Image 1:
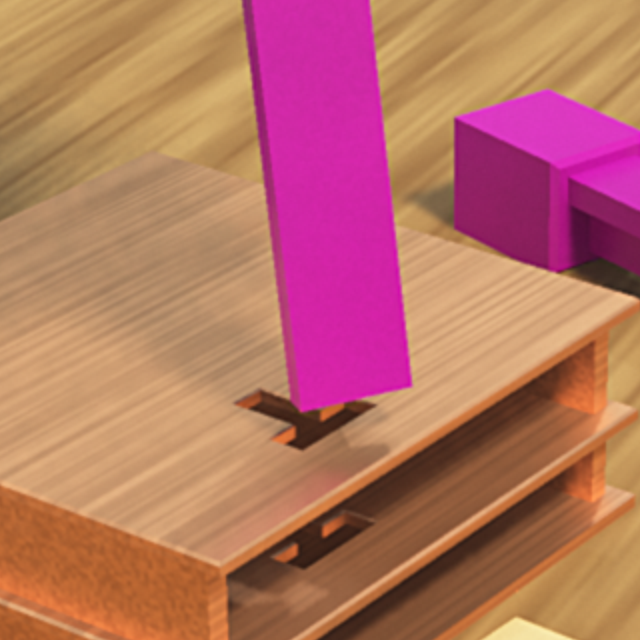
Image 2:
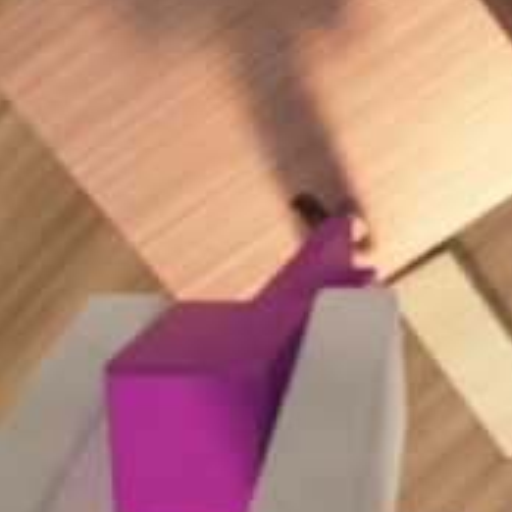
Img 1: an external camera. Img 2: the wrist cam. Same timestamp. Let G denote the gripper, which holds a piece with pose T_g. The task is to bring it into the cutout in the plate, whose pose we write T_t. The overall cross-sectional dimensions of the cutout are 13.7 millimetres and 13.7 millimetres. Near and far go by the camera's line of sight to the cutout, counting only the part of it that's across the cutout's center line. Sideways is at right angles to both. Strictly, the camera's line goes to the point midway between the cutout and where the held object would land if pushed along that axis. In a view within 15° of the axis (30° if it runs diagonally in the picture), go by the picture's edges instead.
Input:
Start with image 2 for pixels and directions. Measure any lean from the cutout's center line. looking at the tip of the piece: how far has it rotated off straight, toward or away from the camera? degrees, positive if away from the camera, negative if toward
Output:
+7°
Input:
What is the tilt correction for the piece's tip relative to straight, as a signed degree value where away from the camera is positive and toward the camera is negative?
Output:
-7°
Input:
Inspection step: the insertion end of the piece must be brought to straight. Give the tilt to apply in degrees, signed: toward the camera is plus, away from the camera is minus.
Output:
7°
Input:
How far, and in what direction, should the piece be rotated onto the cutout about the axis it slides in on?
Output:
34 degrees counterclockwise
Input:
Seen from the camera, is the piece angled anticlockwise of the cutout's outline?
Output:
No
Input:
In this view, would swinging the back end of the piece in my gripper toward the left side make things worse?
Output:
Yes
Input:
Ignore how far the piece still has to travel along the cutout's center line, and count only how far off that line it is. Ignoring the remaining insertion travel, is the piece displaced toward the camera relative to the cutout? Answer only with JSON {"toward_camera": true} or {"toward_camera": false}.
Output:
{"toward_camera": false}
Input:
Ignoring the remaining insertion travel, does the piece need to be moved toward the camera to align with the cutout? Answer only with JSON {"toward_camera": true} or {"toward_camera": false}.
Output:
{"toward_camera": true}
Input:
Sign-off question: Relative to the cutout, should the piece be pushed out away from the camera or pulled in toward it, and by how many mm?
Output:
In toward the camera, 1.7 mm
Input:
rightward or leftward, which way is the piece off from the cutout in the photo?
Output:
rightward
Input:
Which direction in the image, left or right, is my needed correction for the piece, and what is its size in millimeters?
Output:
Left, 5.7 mm
